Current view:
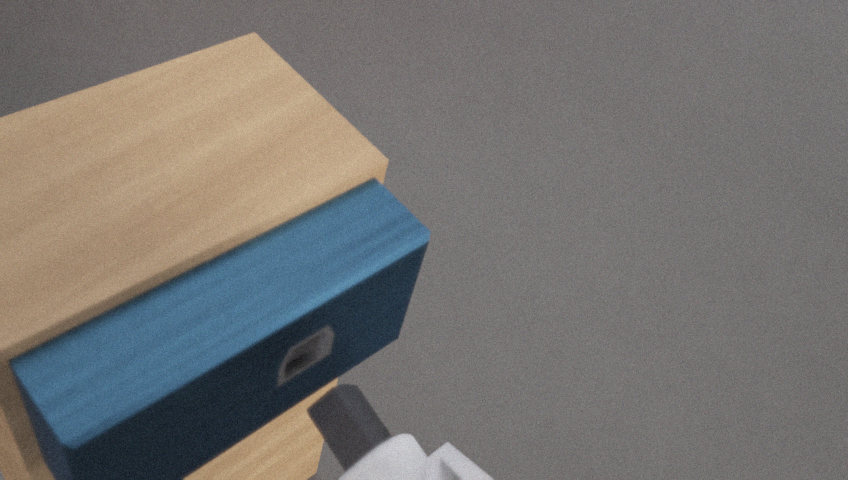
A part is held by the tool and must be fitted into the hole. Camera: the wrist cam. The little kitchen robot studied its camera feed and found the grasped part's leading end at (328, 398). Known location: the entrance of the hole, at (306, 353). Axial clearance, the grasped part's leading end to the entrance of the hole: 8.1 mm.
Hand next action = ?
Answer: Tilt the part's tail end 6 deg right and 2 deg toward the camera, pivoting on its tip. Turn it 39 deg clockwise, as seen from its tail end. Shift the part 2.0 mm right and 0.5 mm toward the camera. Then push it straight in.
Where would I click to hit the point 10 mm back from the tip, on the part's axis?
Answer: (363, 450)
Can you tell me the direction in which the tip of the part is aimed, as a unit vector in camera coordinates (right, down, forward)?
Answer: [-0.58, -0.73, 0.37]
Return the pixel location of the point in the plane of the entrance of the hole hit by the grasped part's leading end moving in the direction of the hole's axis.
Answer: (298, 362)
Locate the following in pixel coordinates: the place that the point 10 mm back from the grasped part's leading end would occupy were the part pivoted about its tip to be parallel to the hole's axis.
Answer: (368, 445)
